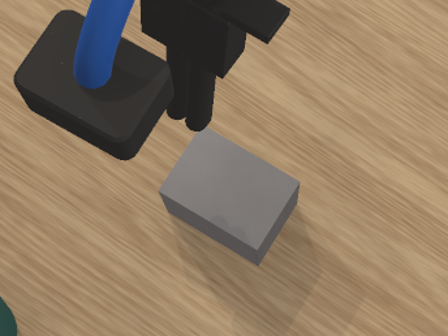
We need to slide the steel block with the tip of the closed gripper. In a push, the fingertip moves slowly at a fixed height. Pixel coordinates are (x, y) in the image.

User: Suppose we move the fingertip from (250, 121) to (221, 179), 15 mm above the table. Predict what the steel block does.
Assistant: It slides, and turns counterclockwise by about 15° (seen from above).
